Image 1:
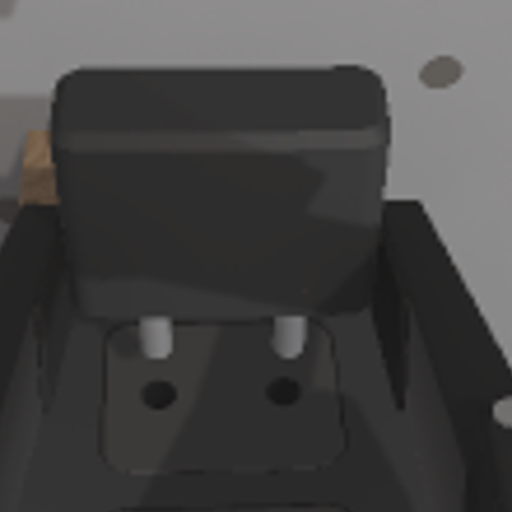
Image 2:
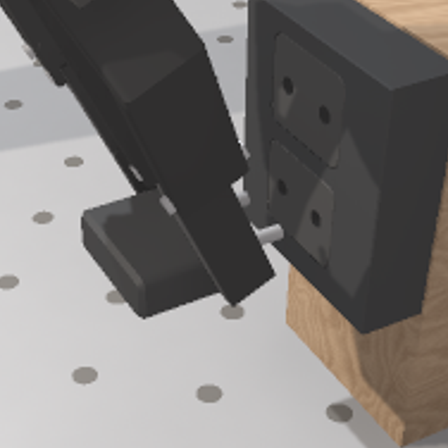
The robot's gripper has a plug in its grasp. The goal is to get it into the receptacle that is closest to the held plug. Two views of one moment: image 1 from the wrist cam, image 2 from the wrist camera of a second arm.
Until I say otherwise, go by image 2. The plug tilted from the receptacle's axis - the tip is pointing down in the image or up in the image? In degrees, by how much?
up, 1 deg
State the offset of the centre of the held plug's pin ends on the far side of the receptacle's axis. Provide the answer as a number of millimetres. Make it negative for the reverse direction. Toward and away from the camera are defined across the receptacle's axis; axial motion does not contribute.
0.0
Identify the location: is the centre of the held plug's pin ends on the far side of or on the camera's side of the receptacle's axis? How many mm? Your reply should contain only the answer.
0.0 mm
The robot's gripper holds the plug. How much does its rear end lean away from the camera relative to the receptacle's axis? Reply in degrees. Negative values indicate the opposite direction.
-1
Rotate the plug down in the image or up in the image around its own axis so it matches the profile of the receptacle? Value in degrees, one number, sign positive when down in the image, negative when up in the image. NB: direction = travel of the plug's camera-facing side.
-2
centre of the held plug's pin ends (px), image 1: (222, 349)
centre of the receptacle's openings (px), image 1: (221, 393)
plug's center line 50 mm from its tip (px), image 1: (219, 106)
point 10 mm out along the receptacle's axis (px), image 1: (222, 357)
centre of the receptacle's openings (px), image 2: (298, 203)
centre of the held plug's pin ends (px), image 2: (263, 214)
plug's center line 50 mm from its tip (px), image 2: (112, 263)
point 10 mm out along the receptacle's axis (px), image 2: (270, 212)
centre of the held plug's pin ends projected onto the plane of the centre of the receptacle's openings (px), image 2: (298, 203)
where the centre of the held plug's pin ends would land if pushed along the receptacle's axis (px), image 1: (221, 393)
